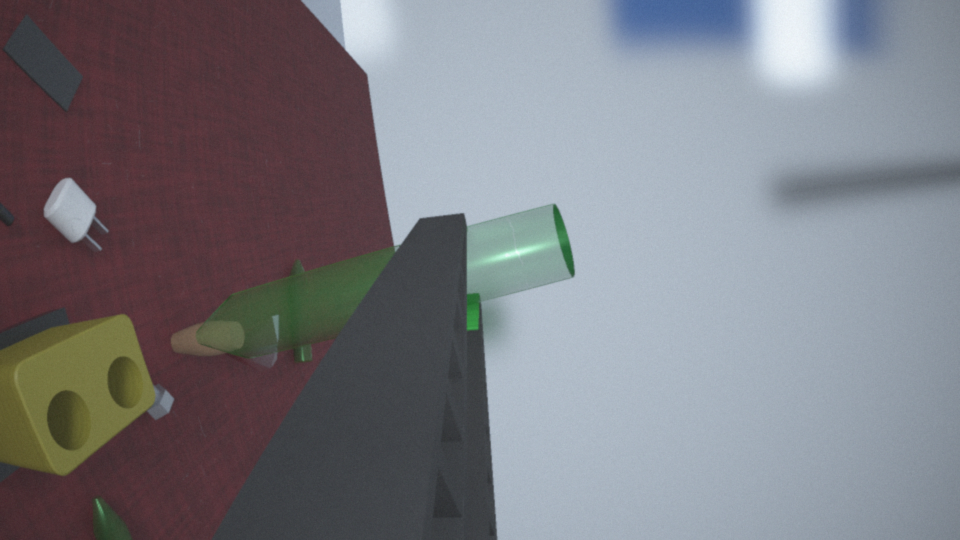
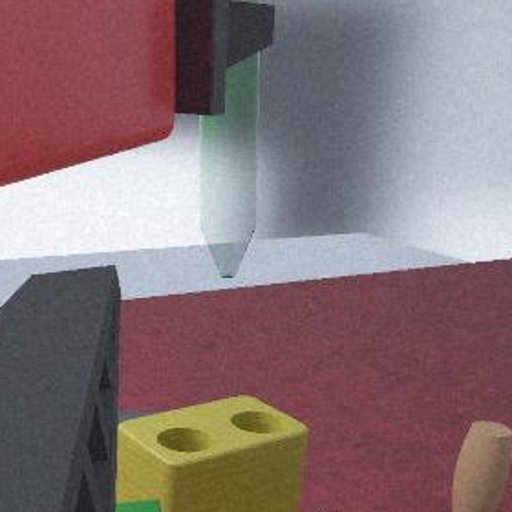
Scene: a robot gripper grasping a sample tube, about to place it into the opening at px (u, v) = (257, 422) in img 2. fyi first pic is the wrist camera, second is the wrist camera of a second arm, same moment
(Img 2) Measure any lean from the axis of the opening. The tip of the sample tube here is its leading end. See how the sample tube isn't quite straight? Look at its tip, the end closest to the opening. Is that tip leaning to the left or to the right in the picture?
Right
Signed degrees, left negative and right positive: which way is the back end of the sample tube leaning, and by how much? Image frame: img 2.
-4°
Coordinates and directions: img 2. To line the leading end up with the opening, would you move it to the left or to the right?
right
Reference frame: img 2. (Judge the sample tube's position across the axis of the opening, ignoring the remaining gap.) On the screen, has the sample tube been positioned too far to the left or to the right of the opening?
It has been positioned too far to the left.
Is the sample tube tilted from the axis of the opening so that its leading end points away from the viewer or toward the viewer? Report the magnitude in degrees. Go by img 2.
toward, 4°
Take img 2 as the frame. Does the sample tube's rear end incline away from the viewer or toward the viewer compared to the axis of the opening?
away
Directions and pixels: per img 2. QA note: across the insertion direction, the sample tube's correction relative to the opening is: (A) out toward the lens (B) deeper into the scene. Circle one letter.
A
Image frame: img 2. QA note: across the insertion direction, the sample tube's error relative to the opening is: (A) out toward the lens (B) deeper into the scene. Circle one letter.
B
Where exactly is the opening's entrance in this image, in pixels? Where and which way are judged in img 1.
(125, 382)
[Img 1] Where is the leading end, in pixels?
(200, 337)
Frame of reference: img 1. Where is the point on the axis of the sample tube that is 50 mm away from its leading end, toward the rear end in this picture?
(332, 301)
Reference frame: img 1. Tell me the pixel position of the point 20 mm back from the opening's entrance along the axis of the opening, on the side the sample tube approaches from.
(158, 380)
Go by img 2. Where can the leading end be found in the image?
(227, 276)
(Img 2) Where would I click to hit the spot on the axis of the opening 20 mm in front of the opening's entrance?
(262, 373)
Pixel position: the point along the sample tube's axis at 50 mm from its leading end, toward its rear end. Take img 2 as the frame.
(228, 134)
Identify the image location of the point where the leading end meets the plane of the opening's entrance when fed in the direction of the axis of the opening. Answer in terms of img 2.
(216, 410)
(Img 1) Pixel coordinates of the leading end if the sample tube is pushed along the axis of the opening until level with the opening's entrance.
(100, 350)
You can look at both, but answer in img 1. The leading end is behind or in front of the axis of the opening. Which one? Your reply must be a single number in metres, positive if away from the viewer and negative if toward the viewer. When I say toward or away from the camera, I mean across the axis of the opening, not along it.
-0.0122
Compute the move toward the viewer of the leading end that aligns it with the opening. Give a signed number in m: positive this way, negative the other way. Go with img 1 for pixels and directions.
-0.0122
